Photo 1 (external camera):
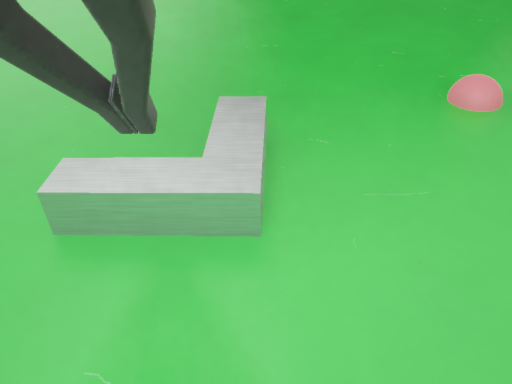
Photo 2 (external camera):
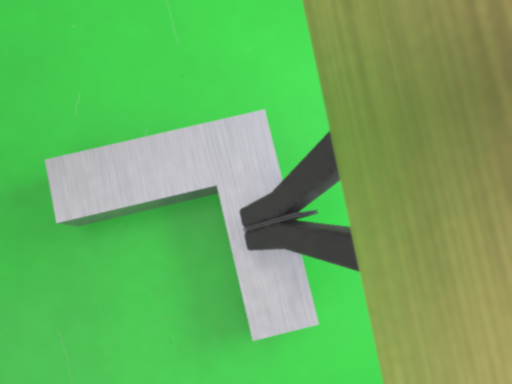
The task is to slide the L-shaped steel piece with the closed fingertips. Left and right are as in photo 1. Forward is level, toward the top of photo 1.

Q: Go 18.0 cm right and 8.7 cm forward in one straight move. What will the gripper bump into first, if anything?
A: Nothing
